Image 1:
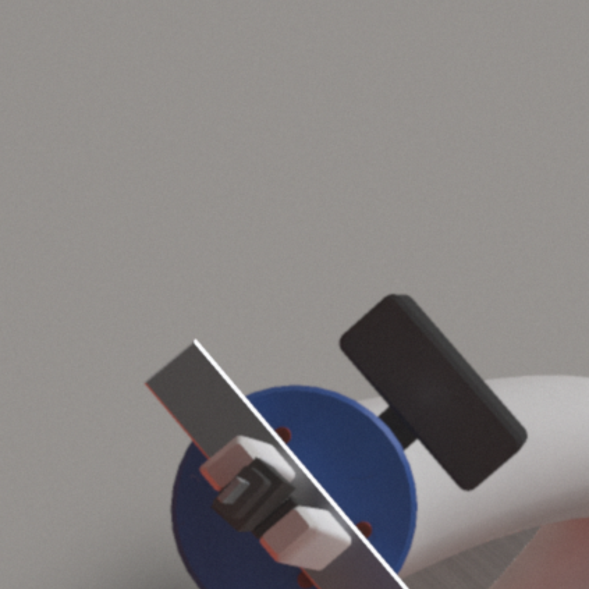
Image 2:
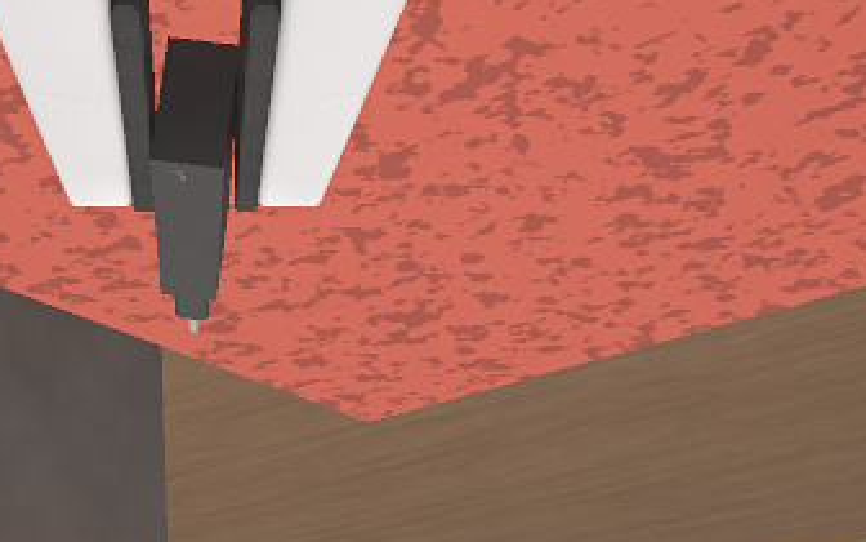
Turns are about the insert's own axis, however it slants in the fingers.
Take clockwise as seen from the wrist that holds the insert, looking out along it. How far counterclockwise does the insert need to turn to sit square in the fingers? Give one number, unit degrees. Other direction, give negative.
7
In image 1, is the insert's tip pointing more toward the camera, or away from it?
toward
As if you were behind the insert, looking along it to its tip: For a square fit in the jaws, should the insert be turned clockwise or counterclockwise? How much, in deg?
counterclockwise, 7°
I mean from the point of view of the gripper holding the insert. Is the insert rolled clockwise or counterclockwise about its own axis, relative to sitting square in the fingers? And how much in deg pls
clockwise, 7°
